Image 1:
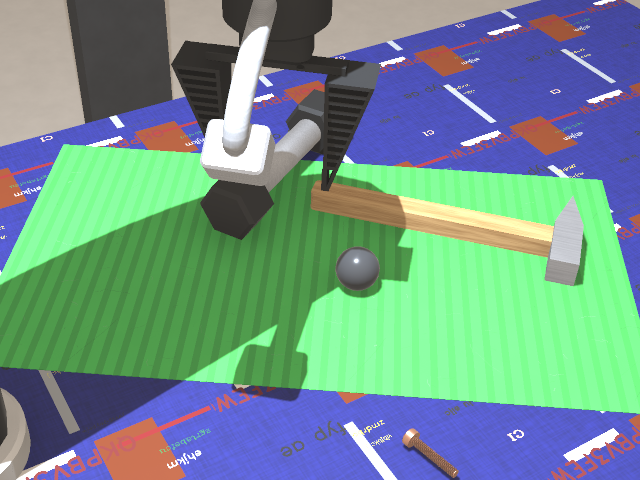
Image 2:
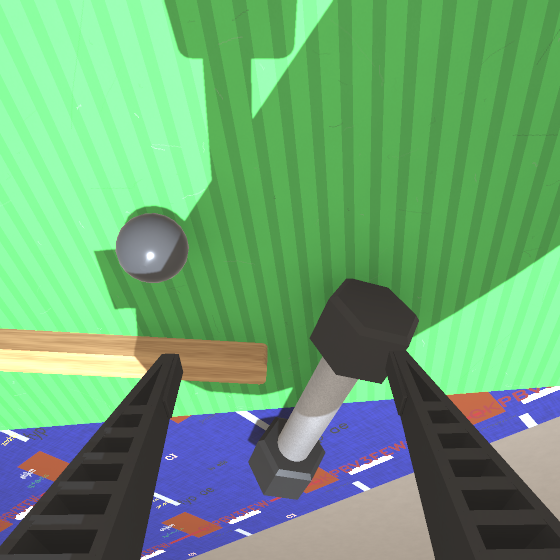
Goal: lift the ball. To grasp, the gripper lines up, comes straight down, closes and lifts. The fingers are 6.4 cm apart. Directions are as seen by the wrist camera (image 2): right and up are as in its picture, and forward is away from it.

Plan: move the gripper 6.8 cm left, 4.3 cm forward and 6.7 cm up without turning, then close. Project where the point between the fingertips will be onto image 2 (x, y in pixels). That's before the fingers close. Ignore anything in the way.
(121, 181)

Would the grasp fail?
Yes

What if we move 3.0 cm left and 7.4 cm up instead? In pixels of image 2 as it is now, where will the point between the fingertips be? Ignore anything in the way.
(188, 122)

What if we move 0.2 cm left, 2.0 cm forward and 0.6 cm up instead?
(276, 332)

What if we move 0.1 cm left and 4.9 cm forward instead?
(281, 337)
